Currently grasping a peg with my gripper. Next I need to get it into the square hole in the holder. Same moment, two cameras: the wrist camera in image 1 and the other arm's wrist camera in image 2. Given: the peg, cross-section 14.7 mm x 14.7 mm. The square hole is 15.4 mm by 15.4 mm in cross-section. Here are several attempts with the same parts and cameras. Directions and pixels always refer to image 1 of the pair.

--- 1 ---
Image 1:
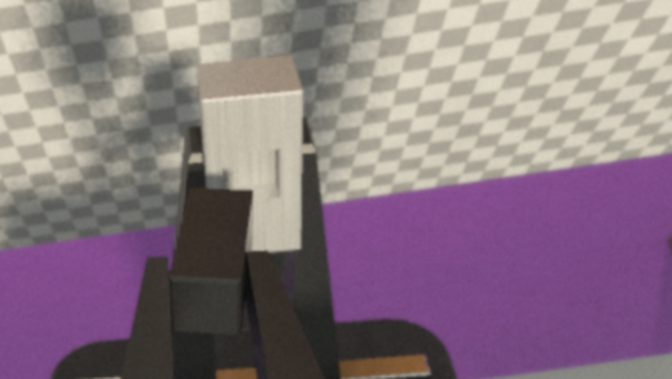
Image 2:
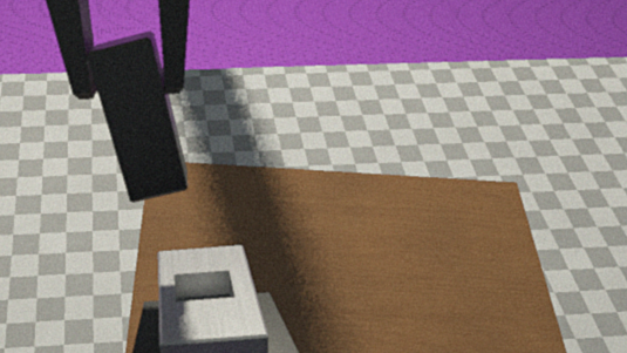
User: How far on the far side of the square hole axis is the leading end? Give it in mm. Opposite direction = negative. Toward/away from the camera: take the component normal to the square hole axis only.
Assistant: -7.7
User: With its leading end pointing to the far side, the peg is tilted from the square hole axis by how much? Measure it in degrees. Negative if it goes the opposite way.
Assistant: 3.7
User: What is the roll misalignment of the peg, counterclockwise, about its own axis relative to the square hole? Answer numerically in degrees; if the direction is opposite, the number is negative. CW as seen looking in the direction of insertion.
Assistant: -2.1
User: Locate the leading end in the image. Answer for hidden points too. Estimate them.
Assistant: (222,213)

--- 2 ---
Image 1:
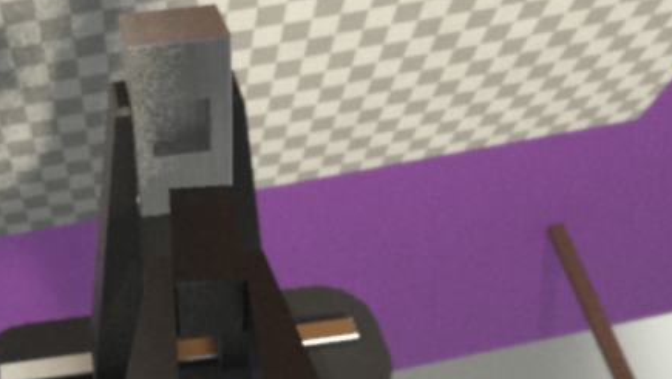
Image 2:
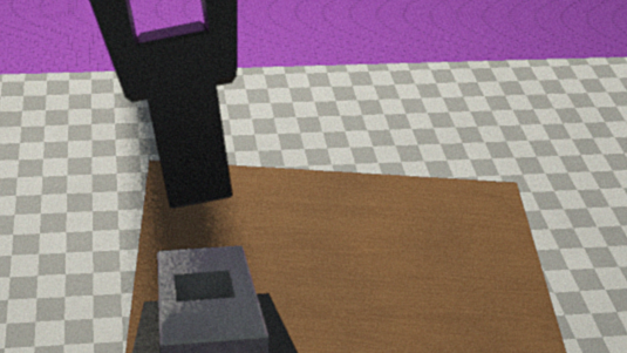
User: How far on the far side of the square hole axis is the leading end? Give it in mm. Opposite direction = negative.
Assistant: 6.3
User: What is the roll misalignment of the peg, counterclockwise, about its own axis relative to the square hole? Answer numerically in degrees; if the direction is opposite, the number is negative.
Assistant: 0.0
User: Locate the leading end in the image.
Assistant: (200,210)

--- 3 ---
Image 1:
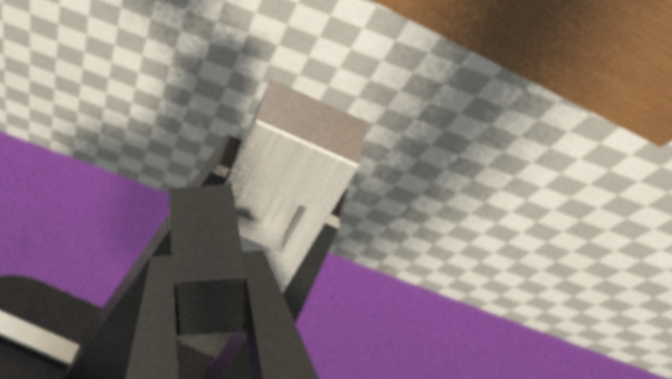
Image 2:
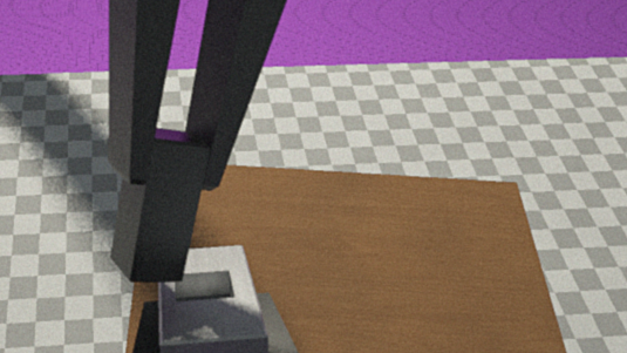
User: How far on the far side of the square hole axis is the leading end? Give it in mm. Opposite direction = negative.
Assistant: -0.6
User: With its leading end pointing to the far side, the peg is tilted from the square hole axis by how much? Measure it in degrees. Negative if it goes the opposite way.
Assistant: 3.9
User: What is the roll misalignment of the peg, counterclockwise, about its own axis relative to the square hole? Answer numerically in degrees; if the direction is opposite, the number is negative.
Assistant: 21.7
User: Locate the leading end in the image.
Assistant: (200,210)
